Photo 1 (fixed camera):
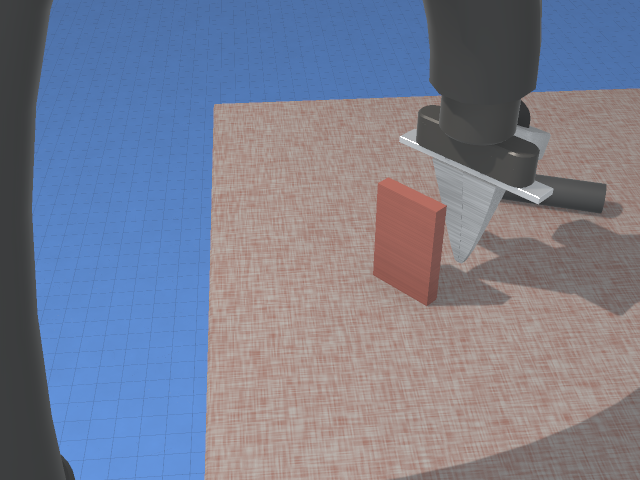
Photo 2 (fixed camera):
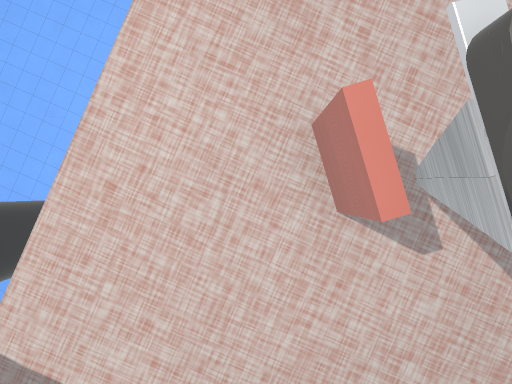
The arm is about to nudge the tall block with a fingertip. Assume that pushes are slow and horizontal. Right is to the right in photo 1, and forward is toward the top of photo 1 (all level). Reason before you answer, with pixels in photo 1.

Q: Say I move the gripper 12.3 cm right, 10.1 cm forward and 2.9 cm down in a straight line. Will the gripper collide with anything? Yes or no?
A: Path of the gripper's tip: (460, 261) to (568, 223)
Height above the table: 1.5 cm to -1.4 cm
After 8.4 cm, a finger hits the table at (521, 239).
Answer: Yes
